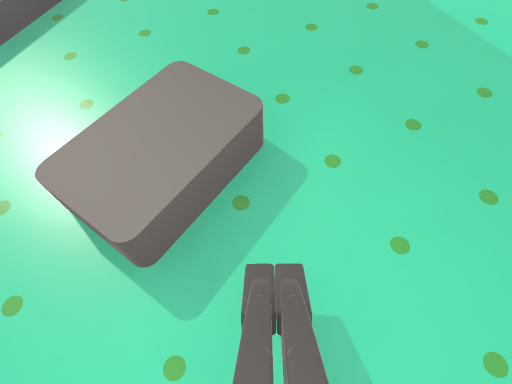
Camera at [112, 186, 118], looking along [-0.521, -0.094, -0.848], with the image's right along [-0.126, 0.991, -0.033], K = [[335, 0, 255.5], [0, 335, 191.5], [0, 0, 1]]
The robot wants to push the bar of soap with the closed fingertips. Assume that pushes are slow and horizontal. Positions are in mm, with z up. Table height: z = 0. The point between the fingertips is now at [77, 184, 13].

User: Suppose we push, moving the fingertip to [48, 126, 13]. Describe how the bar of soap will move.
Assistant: It slides, and turns clockwise by about 30° (seen from above).
